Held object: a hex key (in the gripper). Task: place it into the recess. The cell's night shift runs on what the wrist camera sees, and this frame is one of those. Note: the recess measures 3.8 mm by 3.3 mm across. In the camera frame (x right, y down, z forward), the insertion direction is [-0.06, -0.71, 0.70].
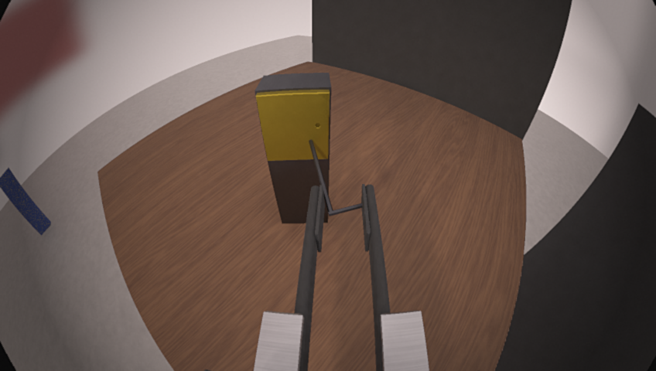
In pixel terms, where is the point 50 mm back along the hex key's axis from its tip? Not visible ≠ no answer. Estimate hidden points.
(326,198)

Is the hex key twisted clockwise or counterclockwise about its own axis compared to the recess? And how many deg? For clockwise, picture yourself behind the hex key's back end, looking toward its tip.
Can't tell exactly from this view: somewhere between 26° clockwise and 35° counterclockwise. A closer look or another angle would help.

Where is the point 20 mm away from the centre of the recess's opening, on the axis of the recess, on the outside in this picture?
(318,141)

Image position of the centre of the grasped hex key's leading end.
(310,140)

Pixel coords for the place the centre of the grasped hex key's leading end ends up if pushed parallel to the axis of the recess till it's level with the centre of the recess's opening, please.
(310,140)

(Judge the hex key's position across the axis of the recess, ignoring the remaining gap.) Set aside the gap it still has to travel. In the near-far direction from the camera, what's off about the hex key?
It's too far from the camera.

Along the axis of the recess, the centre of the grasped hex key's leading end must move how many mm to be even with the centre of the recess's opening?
0.5 mm

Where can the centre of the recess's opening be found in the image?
(317,125)

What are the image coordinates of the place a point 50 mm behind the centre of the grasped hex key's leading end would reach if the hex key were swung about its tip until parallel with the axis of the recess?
(310,190)

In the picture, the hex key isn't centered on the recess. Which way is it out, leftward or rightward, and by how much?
Leftward, 5.2 mm

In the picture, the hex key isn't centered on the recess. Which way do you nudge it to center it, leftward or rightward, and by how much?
Rightward, 5.2 mm

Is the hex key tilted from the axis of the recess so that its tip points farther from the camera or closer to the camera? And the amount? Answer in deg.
Closer, 11°

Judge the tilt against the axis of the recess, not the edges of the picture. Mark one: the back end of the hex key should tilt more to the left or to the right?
left

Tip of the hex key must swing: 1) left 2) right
2

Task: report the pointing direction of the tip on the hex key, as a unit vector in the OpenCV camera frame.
[-0.25, -0.82, 0.52]
